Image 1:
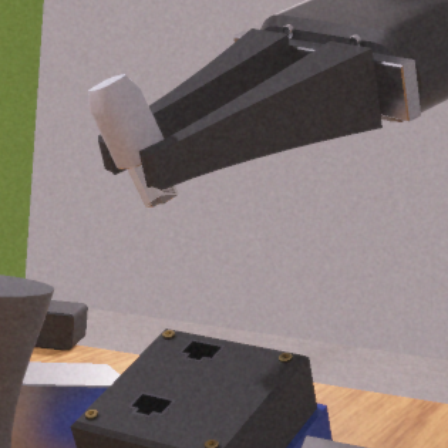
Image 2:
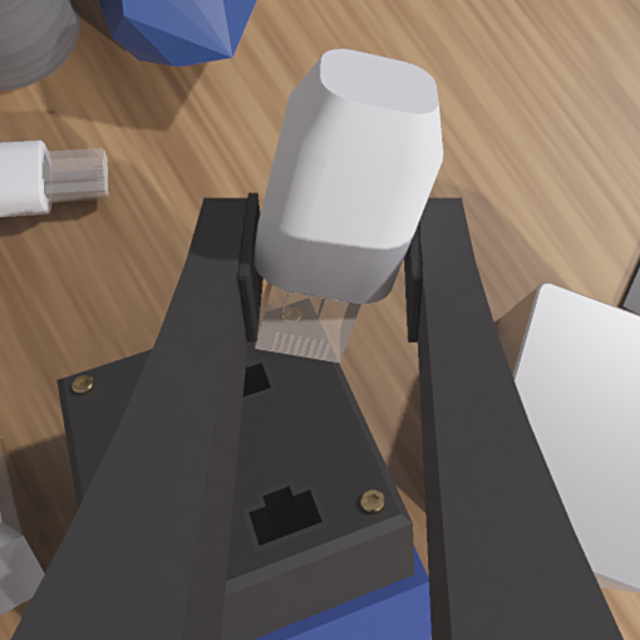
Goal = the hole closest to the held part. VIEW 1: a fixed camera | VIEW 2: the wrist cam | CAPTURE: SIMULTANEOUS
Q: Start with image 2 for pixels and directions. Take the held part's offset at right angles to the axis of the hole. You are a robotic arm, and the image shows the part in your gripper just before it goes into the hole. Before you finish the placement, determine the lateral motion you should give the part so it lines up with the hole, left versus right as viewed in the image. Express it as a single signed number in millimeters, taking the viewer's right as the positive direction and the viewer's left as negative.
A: -8 mm
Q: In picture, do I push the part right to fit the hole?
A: No
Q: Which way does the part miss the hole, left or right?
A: right
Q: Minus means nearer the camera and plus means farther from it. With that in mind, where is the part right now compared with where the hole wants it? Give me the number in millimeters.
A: -4 mm
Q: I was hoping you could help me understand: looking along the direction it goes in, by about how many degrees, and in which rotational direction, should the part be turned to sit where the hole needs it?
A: 21° counterclockwise
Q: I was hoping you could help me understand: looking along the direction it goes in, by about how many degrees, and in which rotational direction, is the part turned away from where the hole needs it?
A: 21° clockwise
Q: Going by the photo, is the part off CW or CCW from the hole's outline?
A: It's off 21° CW.
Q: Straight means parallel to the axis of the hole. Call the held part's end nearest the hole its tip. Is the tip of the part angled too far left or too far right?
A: Too far left
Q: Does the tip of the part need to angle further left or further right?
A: Further right
